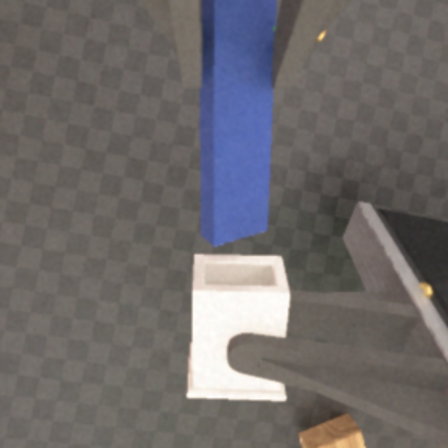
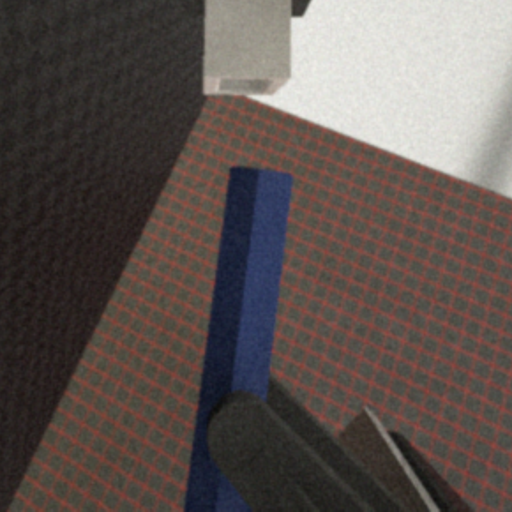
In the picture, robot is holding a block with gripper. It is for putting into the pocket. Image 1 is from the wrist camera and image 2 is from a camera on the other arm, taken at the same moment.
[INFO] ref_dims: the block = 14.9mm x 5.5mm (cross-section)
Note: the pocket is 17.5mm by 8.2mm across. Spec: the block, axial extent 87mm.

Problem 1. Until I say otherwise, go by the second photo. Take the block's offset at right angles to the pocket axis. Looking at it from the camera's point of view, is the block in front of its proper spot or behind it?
behind
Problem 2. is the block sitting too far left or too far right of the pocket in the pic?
too far right
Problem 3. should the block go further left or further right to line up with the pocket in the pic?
further left
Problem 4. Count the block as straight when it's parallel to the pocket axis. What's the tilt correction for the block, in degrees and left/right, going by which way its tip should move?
7° left
